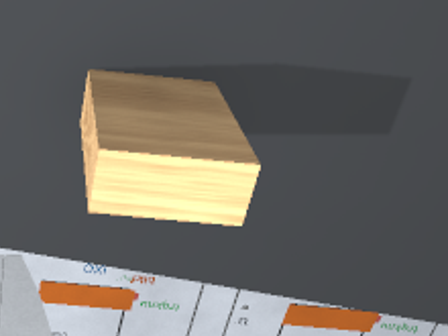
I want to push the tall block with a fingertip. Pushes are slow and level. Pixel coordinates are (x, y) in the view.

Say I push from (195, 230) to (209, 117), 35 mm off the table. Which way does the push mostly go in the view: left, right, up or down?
up

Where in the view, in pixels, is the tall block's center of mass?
(158, 140)

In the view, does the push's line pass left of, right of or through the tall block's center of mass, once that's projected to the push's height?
Right of it

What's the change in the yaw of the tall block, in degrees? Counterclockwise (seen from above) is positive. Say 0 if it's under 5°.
43
